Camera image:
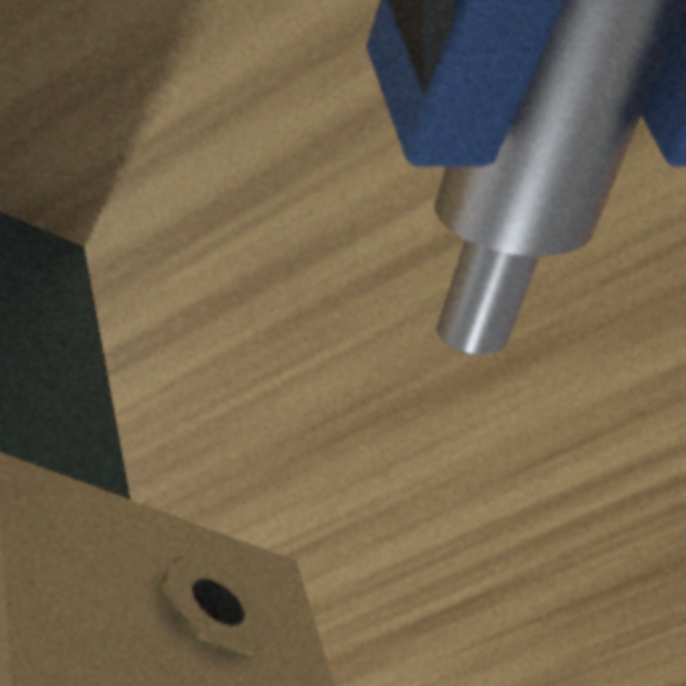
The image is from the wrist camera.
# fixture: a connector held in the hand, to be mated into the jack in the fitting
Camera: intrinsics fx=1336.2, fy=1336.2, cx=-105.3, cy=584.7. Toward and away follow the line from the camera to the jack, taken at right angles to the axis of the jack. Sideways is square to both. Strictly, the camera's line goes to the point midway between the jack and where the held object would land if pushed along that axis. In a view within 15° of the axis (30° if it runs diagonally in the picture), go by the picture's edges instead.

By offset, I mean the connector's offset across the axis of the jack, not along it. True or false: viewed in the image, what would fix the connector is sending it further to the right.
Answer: False
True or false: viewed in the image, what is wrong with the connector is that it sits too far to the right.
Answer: True
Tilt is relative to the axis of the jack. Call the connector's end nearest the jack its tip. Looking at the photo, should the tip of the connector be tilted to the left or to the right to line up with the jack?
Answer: To the left.
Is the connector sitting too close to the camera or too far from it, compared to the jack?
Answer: Too close
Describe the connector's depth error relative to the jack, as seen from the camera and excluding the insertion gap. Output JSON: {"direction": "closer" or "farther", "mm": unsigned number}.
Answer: {"direction": "closer", "mm": 1.6}
